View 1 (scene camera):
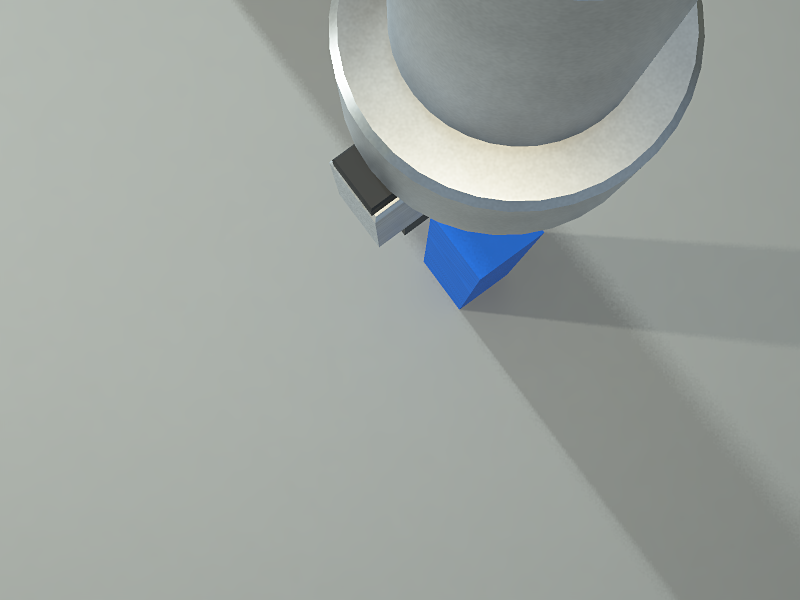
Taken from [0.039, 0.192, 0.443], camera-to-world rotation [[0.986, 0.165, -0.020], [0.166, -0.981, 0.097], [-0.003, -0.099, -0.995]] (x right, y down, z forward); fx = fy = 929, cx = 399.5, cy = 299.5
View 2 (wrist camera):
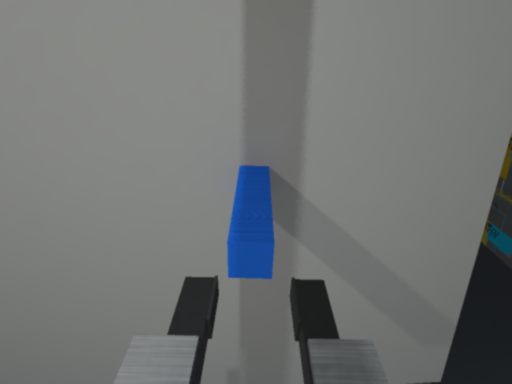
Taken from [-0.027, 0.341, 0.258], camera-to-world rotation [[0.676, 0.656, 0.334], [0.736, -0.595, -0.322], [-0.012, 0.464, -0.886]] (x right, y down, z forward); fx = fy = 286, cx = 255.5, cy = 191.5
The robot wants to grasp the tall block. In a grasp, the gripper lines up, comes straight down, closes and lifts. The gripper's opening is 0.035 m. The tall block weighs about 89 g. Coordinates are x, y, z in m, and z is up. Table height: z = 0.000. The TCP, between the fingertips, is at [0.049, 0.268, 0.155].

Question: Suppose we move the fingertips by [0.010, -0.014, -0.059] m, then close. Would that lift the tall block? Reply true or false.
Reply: true

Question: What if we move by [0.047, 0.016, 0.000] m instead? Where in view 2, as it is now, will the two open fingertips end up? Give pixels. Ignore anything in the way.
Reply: [303, 318] and [370, 320]

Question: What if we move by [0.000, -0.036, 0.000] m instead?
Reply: [170, 317] and [237, 319]

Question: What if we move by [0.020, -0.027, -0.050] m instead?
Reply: [221, 266] and [271, 267]

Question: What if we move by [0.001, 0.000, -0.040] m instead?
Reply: [227, 236] and [284, 237]

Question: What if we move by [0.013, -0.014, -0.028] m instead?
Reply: [223, 273] and [281, 274]

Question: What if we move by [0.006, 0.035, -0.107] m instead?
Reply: [272, 164] and [316, 165]
